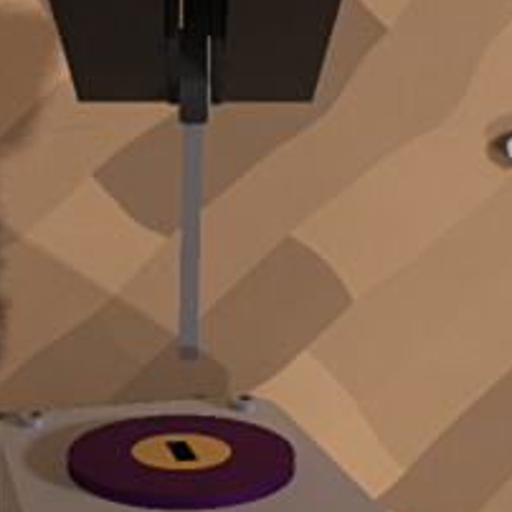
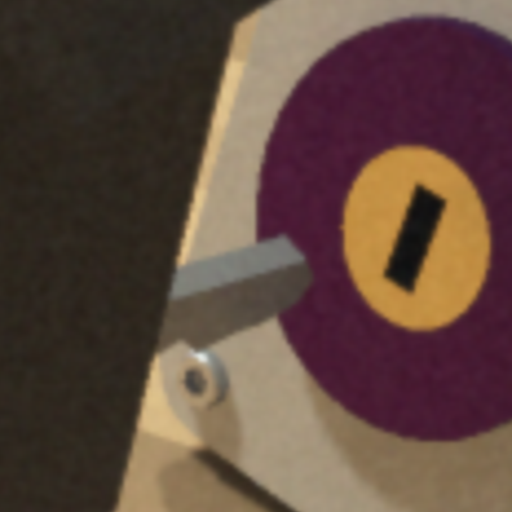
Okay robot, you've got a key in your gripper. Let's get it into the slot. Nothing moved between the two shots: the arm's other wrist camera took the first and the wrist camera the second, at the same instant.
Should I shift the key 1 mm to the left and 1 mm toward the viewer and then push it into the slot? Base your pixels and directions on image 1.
No. Tilt the key's tail end 3° away from the viewer, pivoting on its tip. Twist it 15° anticlockwise, as seen from its tail end. Then make that move, and slide it straight in.
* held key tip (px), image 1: [187, 358]
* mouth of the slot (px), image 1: [181, 451]
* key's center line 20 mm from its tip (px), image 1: [190, 213]
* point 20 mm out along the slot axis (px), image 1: [182, 307]
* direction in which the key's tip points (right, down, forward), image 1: [-0.02, 0.97, 0.23]
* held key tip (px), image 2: [295, 278]
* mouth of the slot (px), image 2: [414, 239]
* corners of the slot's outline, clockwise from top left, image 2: [417, 181], [447, 200], [412, 295], [382, 276]
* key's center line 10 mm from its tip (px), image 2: [206, 305]
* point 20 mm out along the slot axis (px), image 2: [240, 305]
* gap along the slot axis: 13 mm
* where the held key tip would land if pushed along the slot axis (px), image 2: [404, 237]
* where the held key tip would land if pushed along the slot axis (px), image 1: [187, 449]
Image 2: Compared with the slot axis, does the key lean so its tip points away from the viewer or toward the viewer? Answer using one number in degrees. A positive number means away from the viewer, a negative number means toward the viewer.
2
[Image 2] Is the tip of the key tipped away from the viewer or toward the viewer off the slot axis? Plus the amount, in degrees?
2° away
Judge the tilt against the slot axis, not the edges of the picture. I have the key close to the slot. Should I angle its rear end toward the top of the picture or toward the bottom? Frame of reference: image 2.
Bottom
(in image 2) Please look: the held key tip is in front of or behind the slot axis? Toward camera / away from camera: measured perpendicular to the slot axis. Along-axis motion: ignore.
behind
